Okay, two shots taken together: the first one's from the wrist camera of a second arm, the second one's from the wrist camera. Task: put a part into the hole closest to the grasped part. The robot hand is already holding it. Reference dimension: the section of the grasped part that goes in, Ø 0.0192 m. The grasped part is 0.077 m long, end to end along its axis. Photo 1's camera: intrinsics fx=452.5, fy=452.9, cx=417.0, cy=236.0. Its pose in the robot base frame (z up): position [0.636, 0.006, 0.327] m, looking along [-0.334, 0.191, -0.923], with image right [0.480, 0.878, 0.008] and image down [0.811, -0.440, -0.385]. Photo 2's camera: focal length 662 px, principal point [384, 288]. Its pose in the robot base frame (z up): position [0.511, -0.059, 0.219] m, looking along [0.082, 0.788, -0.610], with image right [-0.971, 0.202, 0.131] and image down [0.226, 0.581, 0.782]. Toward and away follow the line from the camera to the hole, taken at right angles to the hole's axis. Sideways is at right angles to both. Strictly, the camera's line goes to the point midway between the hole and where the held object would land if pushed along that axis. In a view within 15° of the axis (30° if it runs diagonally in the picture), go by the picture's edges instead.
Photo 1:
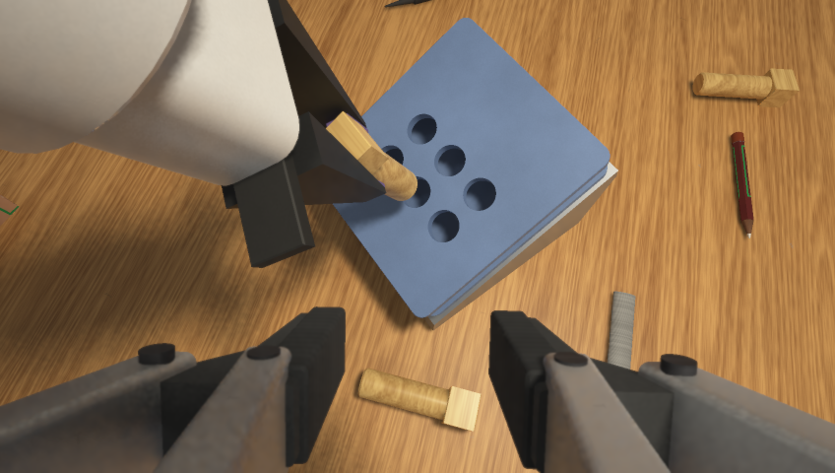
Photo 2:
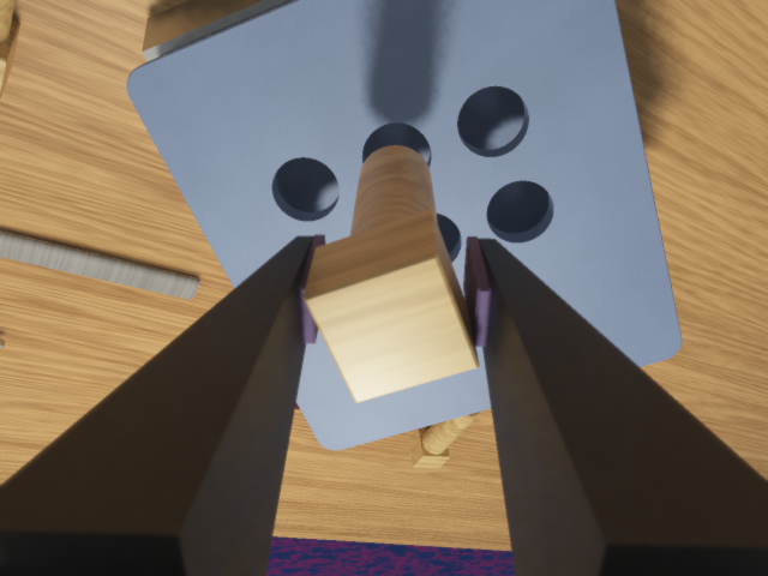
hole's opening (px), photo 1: [415, 192]
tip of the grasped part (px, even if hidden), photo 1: [403, 185]
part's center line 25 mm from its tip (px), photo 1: [386, 175]
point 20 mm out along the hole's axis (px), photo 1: [404, 185]
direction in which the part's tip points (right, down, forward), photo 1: [0.34, 0.12, 0.93]
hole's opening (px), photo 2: [396, 157]
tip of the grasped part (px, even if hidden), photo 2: [395, 179]
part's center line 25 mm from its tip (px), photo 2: [394, 214]
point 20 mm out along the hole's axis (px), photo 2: [396, 179]
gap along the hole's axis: 0.021 m
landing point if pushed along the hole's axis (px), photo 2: [395, 155]
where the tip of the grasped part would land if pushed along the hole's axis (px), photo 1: [414, 192]
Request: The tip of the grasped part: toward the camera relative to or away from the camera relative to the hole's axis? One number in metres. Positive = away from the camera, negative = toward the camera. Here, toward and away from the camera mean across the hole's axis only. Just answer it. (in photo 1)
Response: 0.000
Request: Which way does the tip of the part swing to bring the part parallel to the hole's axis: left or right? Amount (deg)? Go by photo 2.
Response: right, 0.2°
